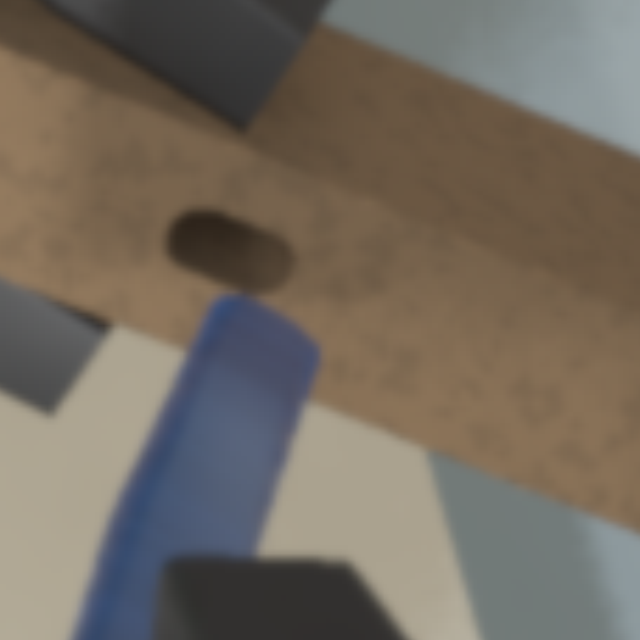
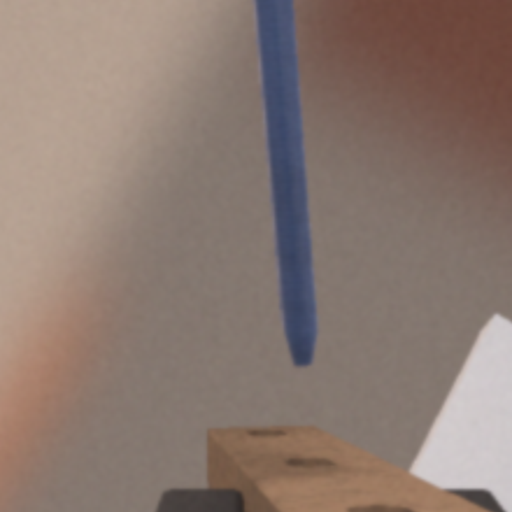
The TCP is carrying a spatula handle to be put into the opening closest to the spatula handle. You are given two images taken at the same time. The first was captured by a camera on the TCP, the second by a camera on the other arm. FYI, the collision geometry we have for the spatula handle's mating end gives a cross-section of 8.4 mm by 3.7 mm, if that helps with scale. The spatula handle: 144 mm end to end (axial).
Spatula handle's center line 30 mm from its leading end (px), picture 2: (278, 75)
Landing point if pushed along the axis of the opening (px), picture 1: (250, 254)
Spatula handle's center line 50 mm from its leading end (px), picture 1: (182, 538)
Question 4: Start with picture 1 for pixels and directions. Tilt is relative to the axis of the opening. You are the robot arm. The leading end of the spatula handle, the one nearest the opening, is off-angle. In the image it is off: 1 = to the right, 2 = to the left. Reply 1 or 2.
1
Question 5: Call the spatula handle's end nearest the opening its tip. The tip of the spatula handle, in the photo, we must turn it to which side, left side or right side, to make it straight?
left
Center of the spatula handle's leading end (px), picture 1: (268, 323)
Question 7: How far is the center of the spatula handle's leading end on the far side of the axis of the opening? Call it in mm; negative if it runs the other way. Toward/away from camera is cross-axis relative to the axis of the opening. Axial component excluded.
0.6
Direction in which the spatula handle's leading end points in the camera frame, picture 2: [0.11, 0.91, 0.40]
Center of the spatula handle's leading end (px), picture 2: (302, 359)
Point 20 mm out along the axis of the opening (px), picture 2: (306, 277)
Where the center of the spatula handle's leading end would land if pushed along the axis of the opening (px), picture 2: (303, 461)
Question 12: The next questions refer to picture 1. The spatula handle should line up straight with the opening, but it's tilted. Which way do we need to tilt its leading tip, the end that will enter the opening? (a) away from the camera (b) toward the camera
b
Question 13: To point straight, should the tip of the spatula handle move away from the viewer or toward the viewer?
toward
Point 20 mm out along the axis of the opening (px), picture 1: (261, 379)
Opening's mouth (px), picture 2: (309, 462)
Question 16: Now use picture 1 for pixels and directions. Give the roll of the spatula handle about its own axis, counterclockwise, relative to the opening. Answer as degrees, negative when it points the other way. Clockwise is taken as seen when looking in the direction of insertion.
-4.0
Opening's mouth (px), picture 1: (230, 252)
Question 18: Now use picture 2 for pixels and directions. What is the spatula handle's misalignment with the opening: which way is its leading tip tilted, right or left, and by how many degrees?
Right, 3.7 degrees
